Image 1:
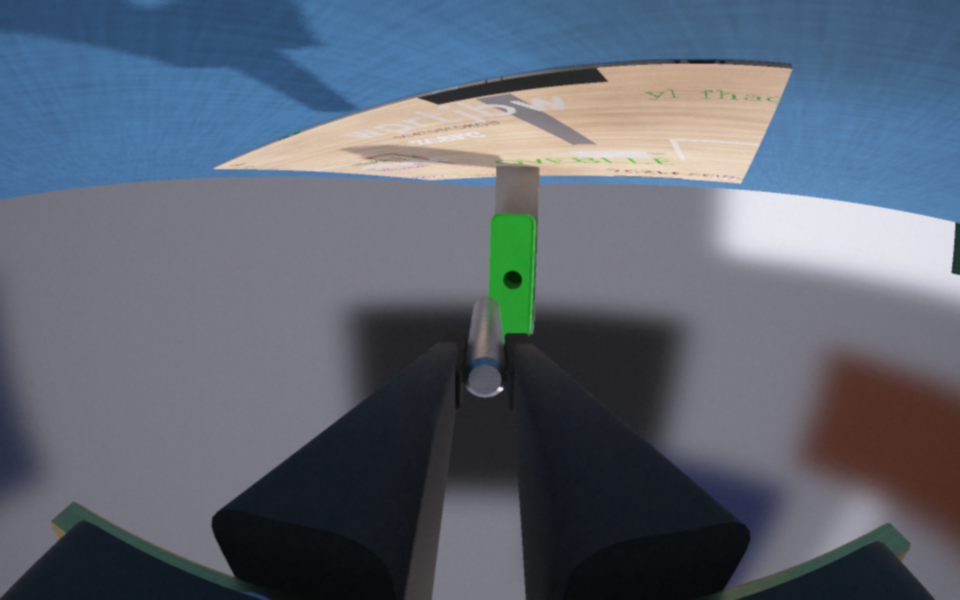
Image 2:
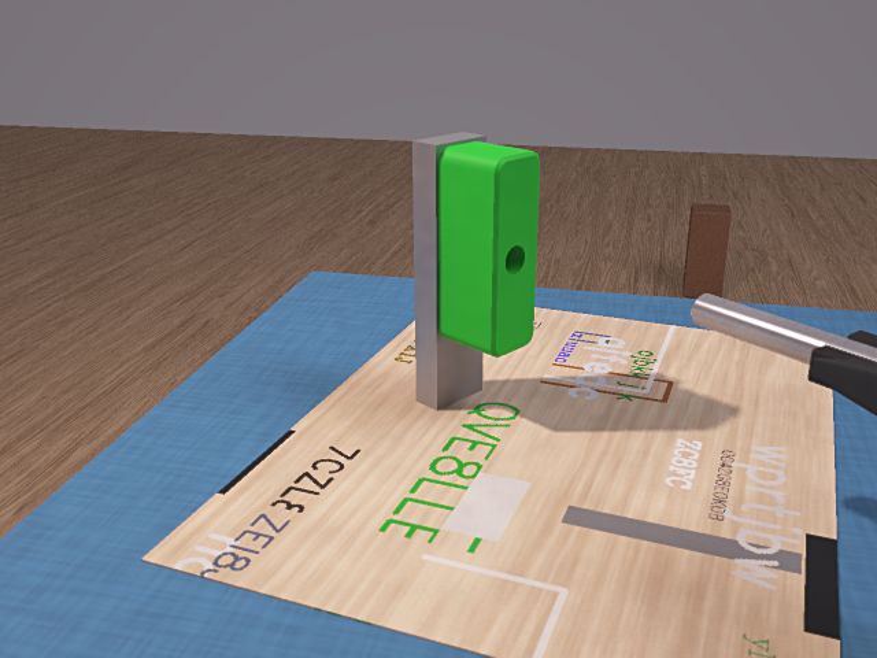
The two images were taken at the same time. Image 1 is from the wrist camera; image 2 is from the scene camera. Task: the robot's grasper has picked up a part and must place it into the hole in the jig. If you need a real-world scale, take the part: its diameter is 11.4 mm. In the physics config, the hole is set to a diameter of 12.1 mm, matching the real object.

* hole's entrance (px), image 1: [512, 280]
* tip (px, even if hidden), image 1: [486, 308]
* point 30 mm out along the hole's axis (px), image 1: [507, 288]
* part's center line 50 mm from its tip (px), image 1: [485, 347]
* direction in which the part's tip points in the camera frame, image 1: [0.02, -0.22, 0.98]
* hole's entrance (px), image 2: [515, 260]
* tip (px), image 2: [699, 307]
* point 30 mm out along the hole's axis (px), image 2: [574, 276]
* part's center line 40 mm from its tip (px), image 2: [802, 343]
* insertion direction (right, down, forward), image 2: [-0.70, -0.27, 0.66]
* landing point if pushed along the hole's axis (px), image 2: [521, 258]
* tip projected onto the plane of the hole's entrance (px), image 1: [506, 279]
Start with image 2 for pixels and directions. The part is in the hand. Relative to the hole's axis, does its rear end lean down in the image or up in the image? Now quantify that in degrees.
down, 3°
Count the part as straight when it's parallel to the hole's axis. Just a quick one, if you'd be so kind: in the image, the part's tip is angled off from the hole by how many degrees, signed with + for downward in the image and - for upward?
-3°
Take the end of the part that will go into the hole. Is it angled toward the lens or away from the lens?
Away from the lens
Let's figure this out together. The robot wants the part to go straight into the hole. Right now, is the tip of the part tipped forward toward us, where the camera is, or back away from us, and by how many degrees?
Back away from us, 8 degrees.
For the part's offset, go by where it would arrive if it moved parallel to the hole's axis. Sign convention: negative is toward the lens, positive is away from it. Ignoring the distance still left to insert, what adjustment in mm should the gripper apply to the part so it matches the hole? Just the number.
-3
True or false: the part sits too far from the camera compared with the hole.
True
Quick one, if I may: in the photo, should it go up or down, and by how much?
Down, 1 mm
